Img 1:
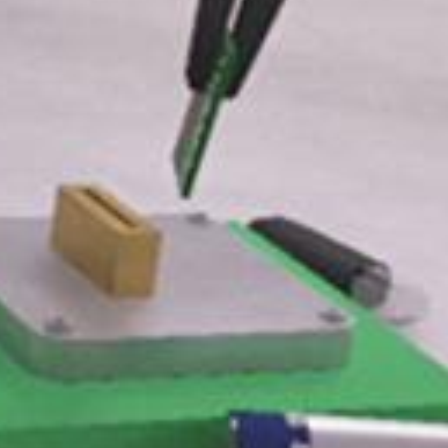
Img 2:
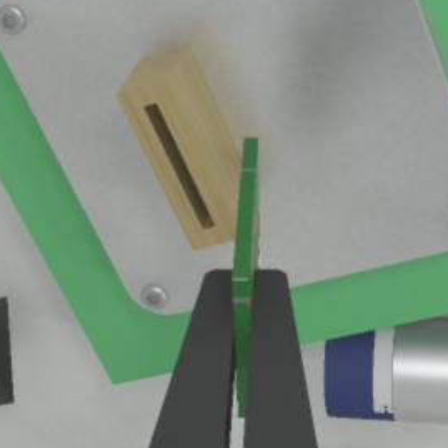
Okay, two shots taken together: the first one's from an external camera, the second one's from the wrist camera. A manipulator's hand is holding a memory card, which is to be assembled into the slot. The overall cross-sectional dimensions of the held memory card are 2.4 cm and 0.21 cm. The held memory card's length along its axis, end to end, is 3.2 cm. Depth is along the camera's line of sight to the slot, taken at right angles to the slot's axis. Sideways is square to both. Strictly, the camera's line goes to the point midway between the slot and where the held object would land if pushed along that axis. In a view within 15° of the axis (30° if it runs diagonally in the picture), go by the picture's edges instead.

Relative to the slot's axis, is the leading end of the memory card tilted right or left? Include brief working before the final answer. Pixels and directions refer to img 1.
Leading end at (180, 178)
30 mm back along its center line: (224, 44)
If it were straight, that would be at (200, 37)
The difference has a component of 24.6 px right
At about 4.9 px/mm, that's 24.6 / 4.9 = 5.0 mm
Its tail end leans asin(5.0 / 30) = 10° that way, so its leading end points left
Final answer: left

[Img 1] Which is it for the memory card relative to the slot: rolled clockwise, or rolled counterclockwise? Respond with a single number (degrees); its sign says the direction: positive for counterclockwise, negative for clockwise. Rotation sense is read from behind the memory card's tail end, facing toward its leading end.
-22

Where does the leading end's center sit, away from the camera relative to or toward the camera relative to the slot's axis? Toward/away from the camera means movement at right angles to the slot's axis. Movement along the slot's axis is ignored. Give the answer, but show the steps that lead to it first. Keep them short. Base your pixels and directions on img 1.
Img 1: leading end at (180, 178), slot at (108, 207)
Img 2: leading end at (252, 201), slot at (180, 167)
Let g be the gap along the axis, d the offset away from img 1's camera, and s the offset to the right in img 1
s ≈ 13.7 mm
In img 1 it looks 8.0 mm out along the axis: 0.96 g + 0.29 d = 8.0
In img 2 it looks -0.4 mm out along the axis: 0.57 g - 0.78 d - 0.27 s = -0.4
Solving: g = 7.9 mm, d = 1.5 mm
Final answer: away

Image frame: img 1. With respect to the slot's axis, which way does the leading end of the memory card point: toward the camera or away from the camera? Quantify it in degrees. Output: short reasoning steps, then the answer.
If it were straight, the memory card would be seen about 74° from end-on
It's seen about 71° from end-on
Its tail end leans 74 - 71 = 3° toward the camera, so its leading end points away from the camera
Final answer: away, 3°
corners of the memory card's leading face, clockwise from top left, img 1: (171, 156), (180, 159), (189, 200), (179, 198)
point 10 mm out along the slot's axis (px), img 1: (115, 161)
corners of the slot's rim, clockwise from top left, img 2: (143, 106), (156, 102), (215, 226), (202, 229)
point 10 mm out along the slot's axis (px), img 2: (163, 200)
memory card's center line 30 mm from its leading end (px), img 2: (243, 340)
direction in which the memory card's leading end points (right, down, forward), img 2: [0.00, -0.46, 0.89]
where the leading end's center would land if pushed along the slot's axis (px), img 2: (262, 175)
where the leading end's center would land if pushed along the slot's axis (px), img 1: (174, 215)
